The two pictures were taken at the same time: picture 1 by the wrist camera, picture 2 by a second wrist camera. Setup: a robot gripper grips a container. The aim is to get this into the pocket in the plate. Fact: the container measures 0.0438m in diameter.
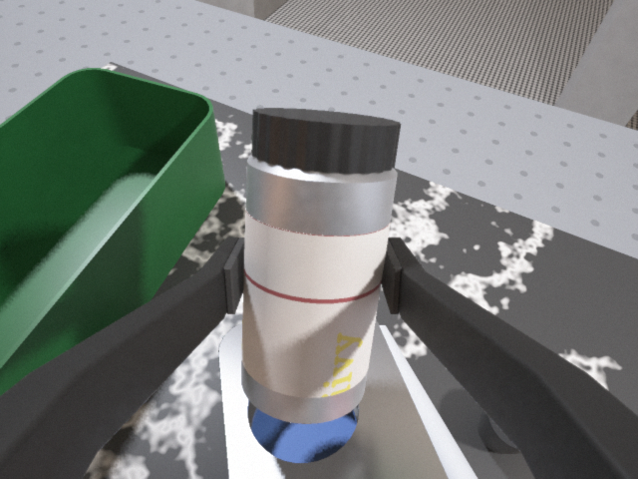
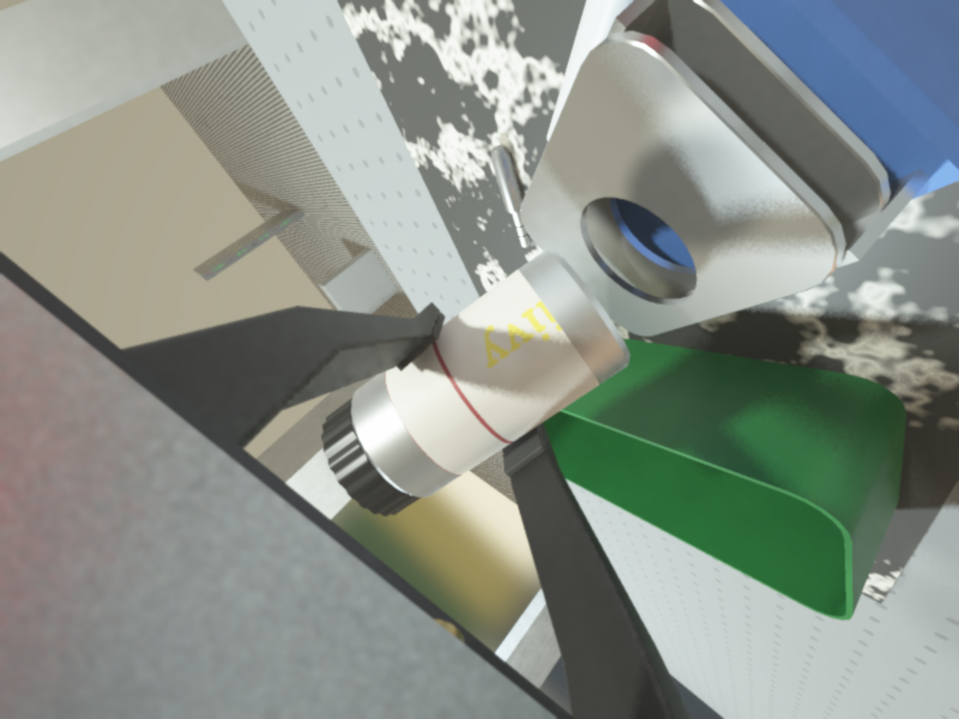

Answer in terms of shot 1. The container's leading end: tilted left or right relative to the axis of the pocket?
Left
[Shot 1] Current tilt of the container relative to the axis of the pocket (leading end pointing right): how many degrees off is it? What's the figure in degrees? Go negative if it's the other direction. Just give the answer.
-6
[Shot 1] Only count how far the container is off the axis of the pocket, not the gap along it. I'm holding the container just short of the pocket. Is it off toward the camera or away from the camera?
It's off toward the camera.
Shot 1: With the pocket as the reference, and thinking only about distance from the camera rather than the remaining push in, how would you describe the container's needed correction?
Further from the camera
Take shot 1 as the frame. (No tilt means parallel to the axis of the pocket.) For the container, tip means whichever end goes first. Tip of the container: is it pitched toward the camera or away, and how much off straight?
Toward, 19°
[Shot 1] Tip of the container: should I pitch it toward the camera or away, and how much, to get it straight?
Away, 19°
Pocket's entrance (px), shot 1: (303, 405)
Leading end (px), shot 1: (303, 382)
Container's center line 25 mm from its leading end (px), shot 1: (308, 321)
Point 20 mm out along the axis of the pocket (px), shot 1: (302, 377)
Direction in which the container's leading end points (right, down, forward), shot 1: [-0.09, 0.93, 0.35]
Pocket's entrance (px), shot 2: (633, 254)
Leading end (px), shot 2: (590, 304)
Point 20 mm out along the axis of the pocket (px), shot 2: (593, 296)
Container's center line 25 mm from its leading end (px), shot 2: (524, 350)
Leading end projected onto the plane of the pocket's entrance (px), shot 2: (642, 250)
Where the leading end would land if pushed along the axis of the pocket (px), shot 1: (304, 417)
